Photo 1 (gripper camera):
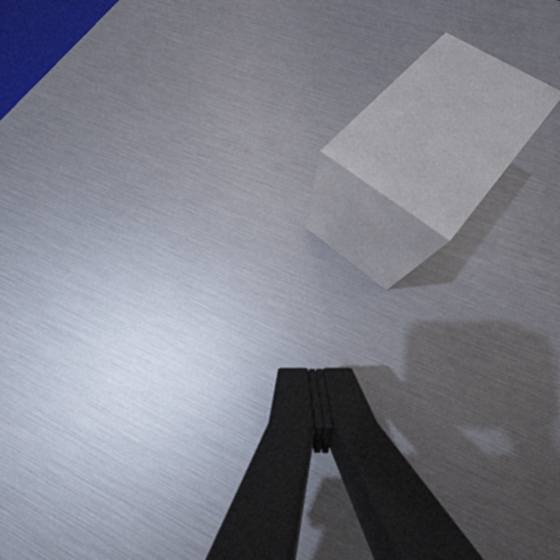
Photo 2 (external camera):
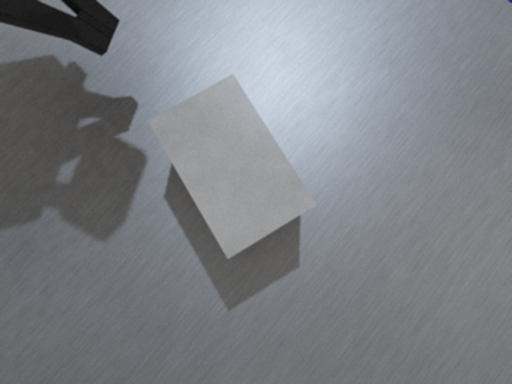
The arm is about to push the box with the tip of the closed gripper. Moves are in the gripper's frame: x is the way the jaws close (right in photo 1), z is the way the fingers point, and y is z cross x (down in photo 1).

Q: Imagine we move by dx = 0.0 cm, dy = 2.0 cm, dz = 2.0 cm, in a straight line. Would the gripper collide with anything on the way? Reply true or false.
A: false
